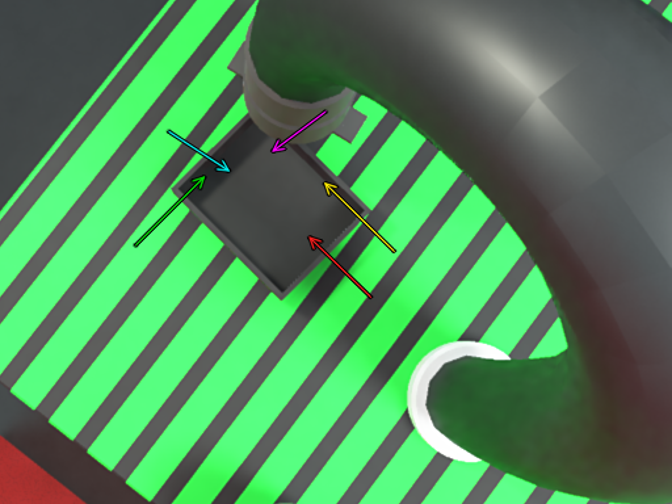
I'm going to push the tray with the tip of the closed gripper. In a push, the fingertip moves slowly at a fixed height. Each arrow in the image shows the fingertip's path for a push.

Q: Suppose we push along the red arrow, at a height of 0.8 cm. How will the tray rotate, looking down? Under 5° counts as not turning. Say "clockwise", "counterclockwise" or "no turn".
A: no turn
